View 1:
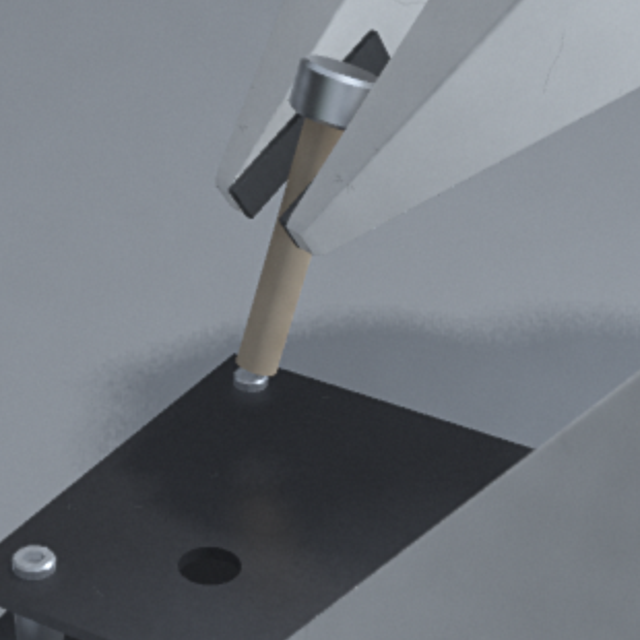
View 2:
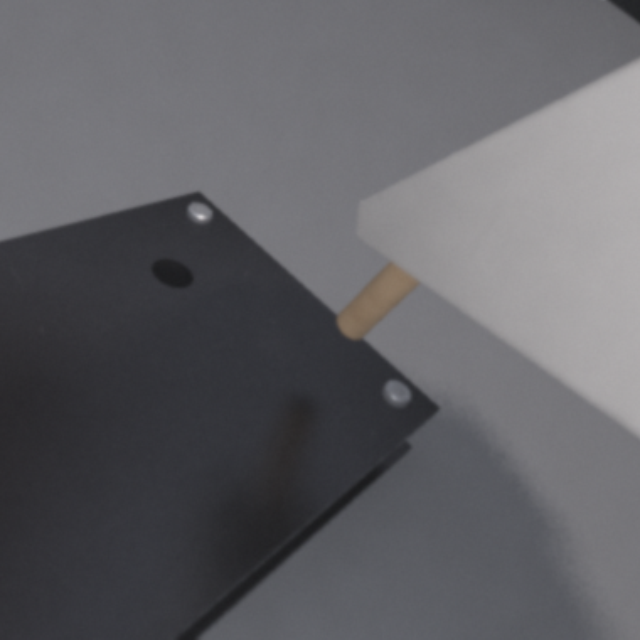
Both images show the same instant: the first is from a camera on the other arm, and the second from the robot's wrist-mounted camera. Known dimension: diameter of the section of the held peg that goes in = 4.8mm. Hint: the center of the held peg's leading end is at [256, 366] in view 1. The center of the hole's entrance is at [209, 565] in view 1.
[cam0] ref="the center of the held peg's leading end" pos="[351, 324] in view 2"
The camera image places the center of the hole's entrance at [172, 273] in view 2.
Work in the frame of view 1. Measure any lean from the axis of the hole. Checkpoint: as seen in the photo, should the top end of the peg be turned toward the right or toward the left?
left
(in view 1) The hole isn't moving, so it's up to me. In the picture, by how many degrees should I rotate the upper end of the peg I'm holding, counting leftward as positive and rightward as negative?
14°
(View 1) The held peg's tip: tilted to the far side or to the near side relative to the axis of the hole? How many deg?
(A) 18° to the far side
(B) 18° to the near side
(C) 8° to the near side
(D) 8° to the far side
C
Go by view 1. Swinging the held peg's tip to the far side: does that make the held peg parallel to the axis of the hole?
yes
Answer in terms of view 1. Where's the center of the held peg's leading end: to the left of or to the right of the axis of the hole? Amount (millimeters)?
4 mm right
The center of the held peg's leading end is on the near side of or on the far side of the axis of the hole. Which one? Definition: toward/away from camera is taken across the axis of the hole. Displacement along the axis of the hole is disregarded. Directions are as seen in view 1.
far side
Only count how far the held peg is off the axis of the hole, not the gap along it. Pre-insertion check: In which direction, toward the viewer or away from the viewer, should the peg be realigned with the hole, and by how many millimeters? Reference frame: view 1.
Toward the viewer, 26 mm
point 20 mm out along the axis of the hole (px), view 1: [212, 395]
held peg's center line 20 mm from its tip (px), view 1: [306, 195]
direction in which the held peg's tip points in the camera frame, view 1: [-0.30, 0.81, 0.51]
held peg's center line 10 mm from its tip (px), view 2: [389, 287]
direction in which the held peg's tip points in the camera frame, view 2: [-0.45, 0.60, 0.66]
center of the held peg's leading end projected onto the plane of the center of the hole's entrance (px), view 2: [326, 366]
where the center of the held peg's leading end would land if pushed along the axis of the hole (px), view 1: [253, 430]
